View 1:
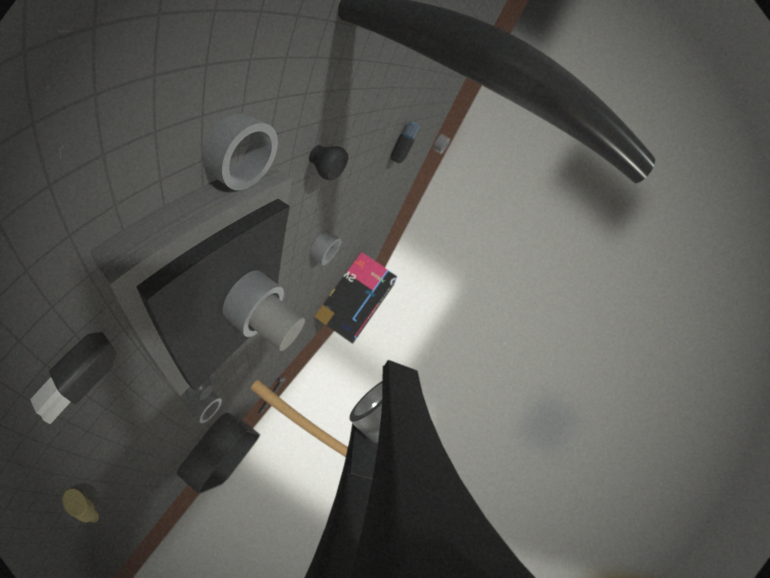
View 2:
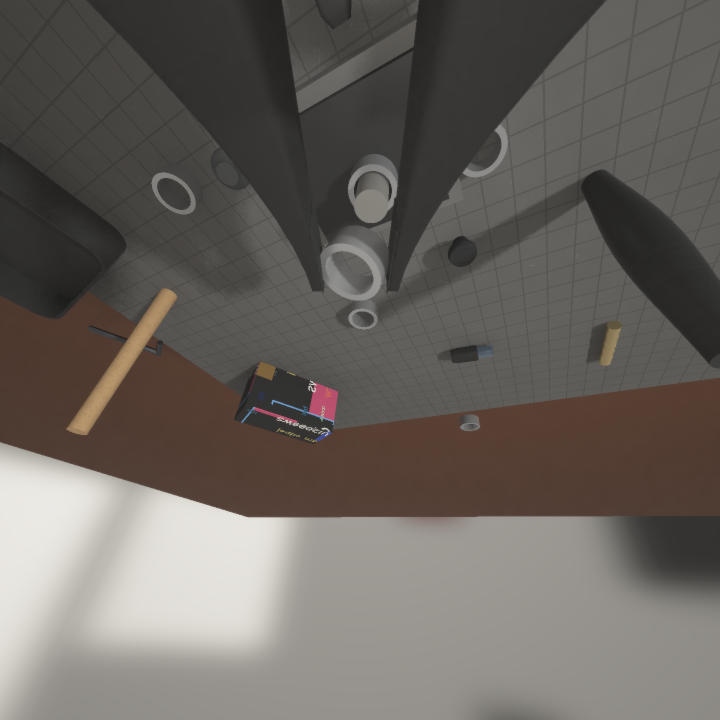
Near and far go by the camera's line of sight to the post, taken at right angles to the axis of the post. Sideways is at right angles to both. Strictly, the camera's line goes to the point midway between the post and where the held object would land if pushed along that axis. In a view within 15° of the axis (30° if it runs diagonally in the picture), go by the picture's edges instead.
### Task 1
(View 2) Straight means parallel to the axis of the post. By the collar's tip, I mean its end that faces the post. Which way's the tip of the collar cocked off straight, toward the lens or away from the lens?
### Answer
Toward
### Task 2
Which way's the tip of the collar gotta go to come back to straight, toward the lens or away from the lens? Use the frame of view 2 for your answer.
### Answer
Away
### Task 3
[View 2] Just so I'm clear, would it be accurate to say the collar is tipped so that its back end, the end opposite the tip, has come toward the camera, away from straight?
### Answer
No
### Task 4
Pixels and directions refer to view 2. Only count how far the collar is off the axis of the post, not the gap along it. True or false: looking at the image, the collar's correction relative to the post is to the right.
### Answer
True
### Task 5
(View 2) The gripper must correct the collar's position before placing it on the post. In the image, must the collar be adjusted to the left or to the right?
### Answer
To the right
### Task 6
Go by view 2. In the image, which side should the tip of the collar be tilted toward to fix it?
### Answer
Left
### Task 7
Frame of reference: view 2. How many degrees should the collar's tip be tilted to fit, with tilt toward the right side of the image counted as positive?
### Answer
-16°
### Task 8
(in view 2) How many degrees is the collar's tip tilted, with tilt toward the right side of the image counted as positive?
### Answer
16°
